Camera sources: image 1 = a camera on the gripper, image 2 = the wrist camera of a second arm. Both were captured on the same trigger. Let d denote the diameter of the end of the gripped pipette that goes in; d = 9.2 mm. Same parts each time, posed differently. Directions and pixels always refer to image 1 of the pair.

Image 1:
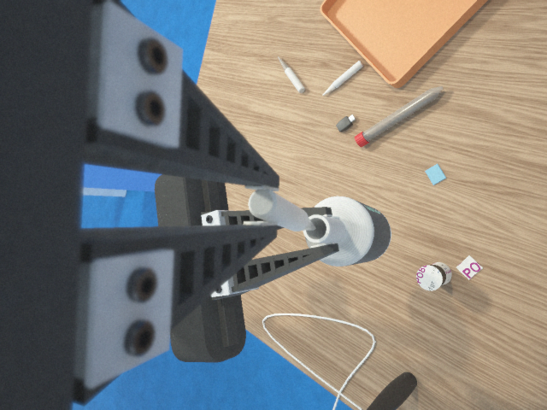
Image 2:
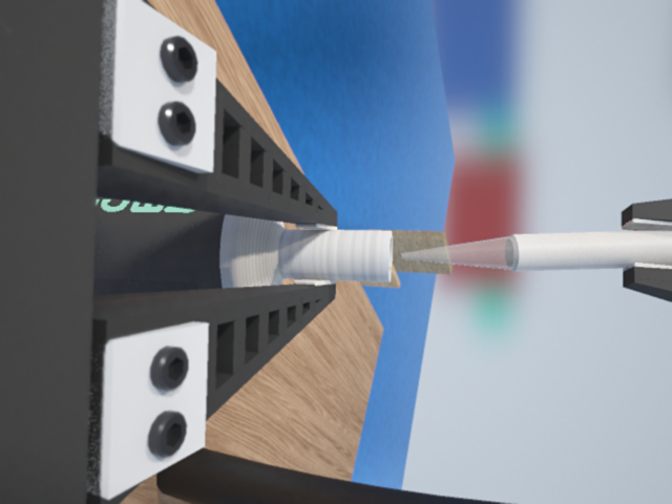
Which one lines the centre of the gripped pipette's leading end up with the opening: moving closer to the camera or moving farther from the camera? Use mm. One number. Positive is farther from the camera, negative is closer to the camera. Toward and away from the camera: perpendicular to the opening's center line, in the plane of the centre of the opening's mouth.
0
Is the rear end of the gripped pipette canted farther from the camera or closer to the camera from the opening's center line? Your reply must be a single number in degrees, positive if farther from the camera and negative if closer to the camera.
-6
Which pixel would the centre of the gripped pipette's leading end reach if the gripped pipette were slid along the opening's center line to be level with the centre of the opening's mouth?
x=316, y=228
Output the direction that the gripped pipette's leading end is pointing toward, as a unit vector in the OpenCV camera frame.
[0.34, 0.17, 0.93]

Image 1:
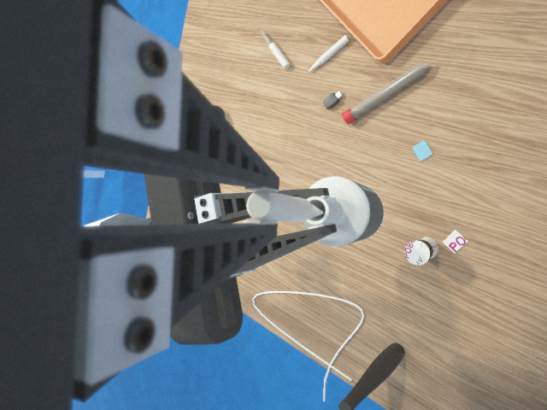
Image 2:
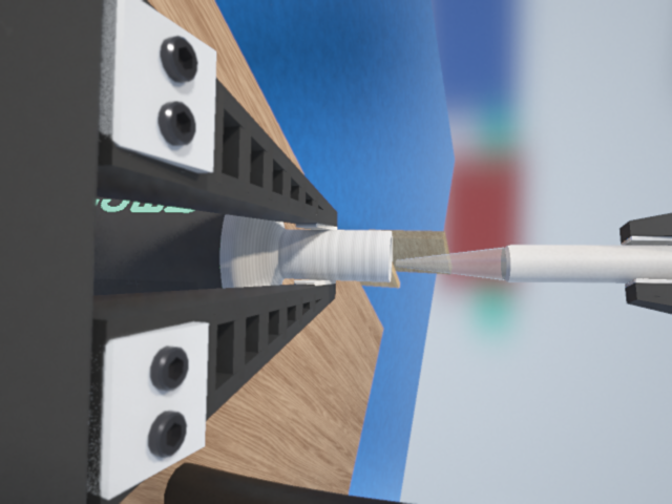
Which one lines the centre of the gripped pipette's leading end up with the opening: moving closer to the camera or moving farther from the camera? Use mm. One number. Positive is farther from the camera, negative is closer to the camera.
4
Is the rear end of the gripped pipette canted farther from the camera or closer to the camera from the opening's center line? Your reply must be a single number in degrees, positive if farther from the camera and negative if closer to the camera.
0
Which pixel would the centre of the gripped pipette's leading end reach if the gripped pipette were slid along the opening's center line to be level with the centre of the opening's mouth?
x=322, y=212
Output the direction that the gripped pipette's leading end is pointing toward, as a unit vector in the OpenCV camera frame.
[0.40, 0.05, 0.92]

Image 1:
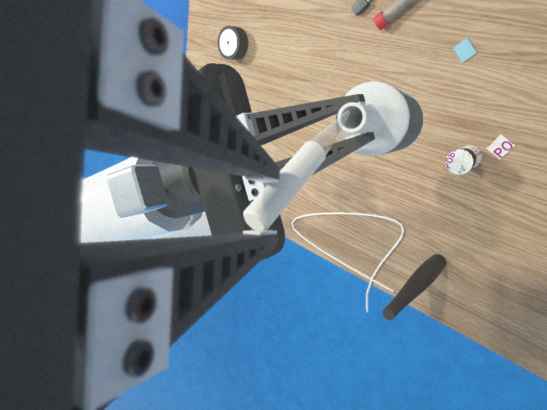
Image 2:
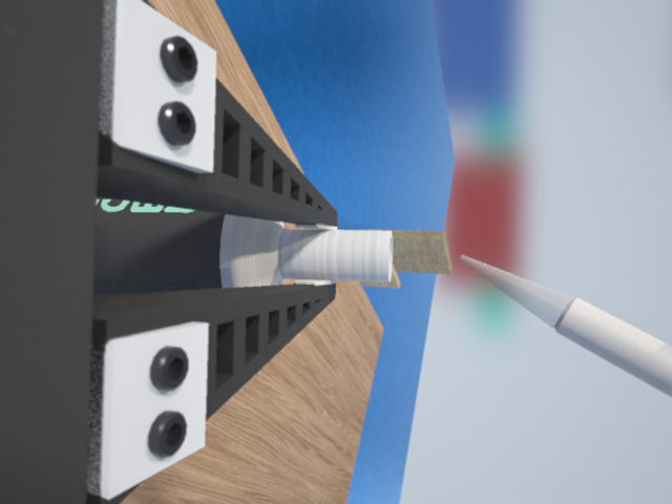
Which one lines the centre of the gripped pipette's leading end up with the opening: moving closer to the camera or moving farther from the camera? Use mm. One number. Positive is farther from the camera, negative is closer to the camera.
4
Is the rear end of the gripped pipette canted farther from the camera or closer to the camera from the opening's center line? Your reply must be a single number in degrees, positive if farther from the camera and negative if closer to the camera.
7
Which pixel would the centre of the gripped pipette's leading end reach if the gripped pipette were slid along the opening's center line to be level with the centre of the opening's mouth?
x=360, y=114
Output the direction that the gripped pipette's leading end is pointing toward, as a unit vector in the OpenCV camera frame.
[0.55, -0.65, 0.53]

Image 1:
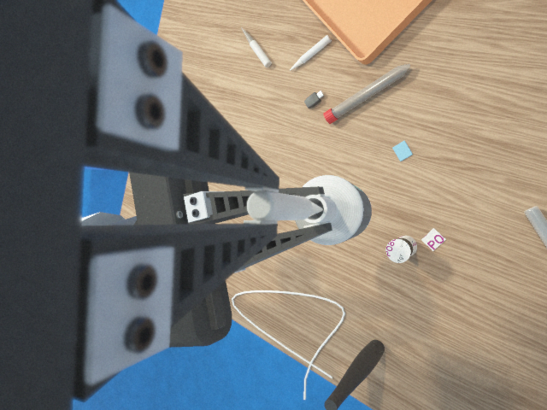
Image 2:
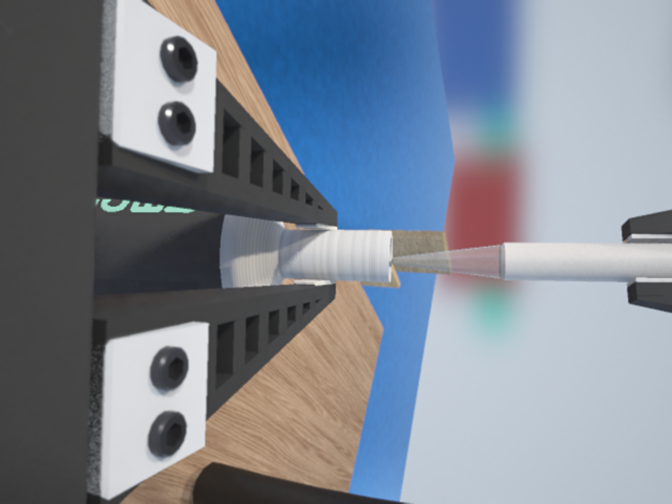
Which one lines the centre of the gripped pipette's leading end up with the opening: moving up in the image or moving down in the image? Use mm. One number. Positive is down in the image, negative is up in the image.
0
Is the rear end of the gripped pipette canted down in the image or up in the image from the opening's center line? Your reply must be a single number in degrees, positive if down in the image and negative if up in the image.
0
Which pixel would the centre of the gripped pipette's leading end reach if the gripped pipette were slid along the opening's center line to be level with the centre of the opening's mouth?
x=321, y=209
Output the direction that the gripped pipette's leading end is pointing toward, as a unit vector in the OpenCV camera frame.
[0.40, 0.03, 0.92]
